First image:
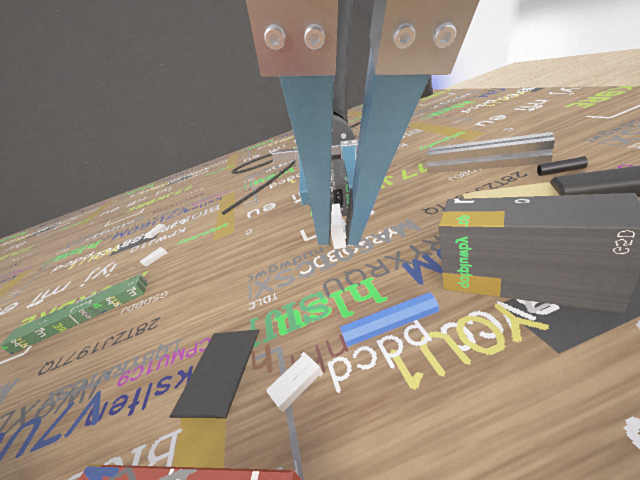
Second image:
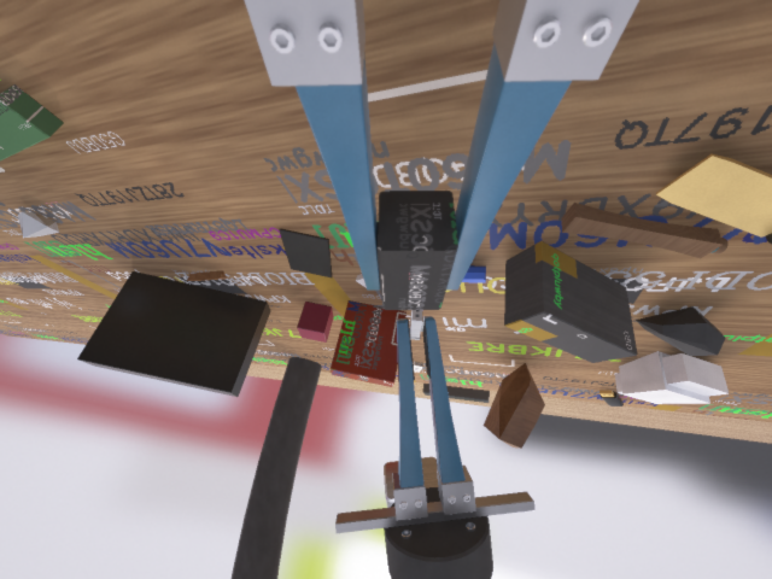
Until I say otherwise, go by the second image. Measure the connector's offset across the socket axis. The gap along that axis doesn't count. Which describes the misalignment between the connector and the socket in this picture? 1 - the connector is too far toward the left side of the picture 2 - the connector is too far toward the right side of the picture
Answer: 1

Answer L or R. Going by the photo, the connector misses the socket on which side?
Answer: L

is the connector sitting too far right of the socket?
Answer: no
